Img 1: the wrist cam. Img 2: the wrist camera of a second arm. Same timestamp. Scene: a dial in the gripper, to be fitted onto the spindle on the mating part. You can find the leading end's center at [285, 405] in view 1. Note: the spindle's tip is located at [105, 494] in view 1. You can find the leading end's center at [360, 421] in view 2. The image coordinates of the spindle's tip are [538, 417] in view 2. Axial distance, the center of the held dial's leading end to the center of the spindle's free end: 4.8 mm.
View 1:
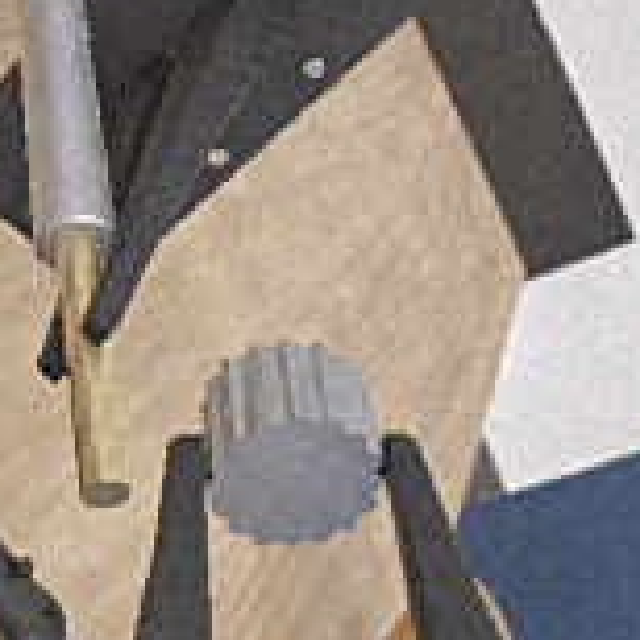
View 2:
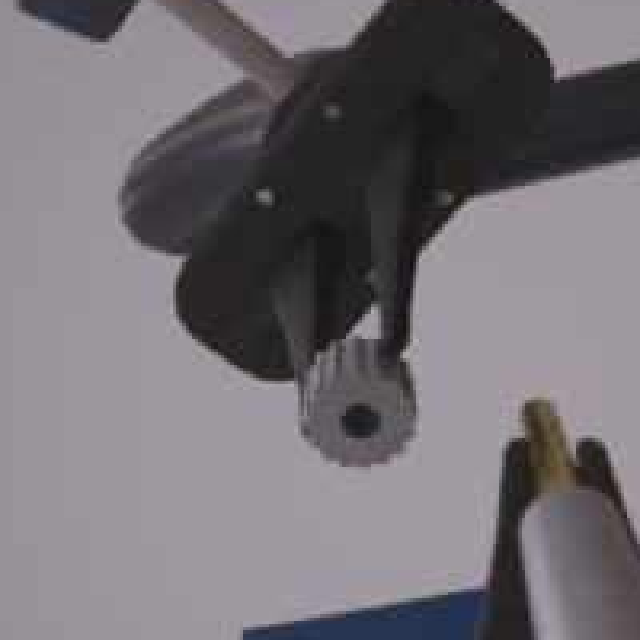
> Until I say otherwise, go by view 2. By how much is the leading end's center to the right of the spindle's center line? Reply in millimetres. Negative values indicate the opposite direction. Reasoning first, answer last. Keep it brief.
Leading end at [360, 421], spindle at [538, 417]
Gap along the axis ≈ 4.8 mm
Pushed straight on, it lands at [358, 429]
Its miss has a component of 180.9 px to the left
Scale that way ≈ 5.57 px/mm
Offset = 180.9 / 5.57 = 32.5 mm
So: -32.5

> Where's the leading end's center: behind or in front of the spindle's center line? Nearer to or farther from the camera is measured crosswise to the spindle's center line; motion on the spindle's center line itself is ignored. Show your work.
View 2: leading end at [360, 421], spindle at [538, 417]
View 1: leading end at [285, 405], spindle at [105, 494]
Let g be the gap along the axis, d the offset away from view 2's camera, and s the offset to the right in view 2
s ≈ -32.5 mm
In view 2 it looks 8.4 mm out along the axis: 0.32 g - 0.91 d - 0.28 s = 8.4
In view 1 it looks -8.5 mm out along the axis: 0.83 g + 0.38 d + 0.41 s = -8.5
Solving: g = 4.7 mm, d = 2.4 mm
So: Behind

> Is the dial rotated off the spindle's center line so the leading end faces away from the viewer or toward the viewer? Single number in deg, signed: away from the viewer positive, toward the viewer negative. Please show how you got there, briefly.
Leading end at [360, 421]
10 mm back along its center line: [360, 395]
If it were straight, that would be at [364, 405]
The difference has a component of 10.9 px toward the viewer
At about 4.92 px/mm, that's 10.9 / 4.92 = 2.2 mm
Its rear end leans asin(2.2 / 10) = 13° that way, so its leading end points away from the viewer
So: 13
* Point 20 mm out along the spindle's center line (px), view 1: [120, 618]
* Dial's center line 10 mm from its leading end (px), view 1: [292, 459]
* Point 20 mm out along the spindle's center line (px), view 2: [529, 387]
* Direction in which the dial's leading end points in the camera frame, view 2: [0.08, 0.51, -0.86]
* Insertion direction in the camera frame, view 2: [0.00, 0.30, -0.95]
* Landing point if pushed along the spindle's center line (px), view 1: [278, 376]
